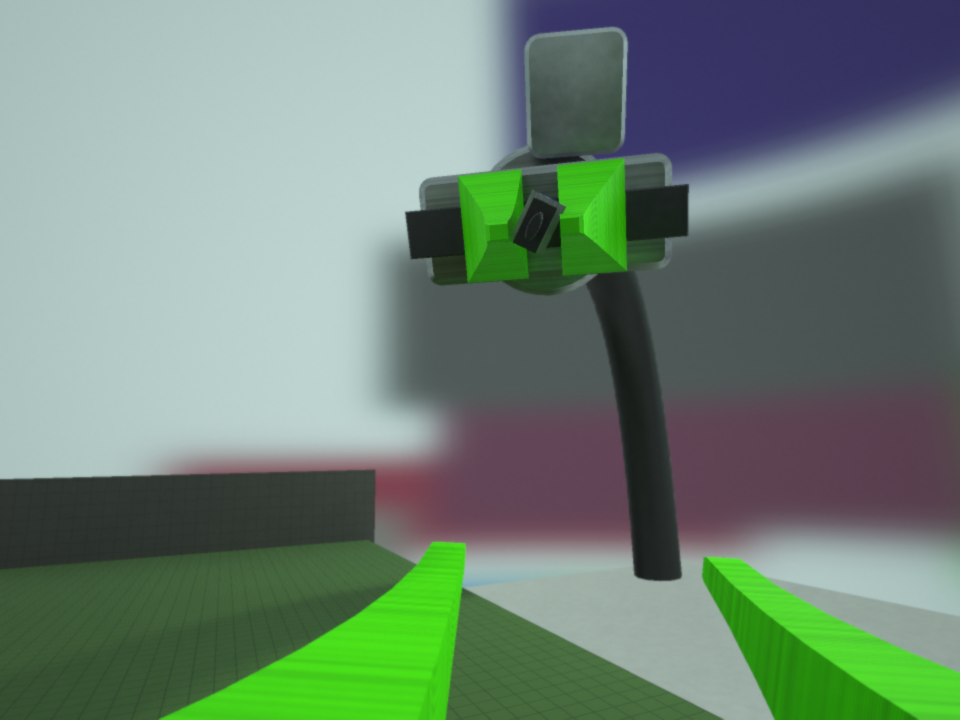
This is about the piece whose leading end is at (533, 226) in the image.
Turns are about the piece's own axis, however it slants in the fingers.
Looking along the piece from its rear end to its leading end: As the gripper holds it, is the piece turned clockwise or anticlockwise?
anticlockwise
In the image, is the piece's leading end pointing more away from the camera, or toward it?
toward
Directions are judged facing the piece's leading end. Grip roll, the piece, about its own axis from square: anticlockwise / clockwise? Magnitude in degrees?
30° clockwise
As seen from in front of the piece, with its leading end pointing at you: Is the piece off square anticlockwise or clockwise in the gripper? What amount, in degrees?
30° clockwise
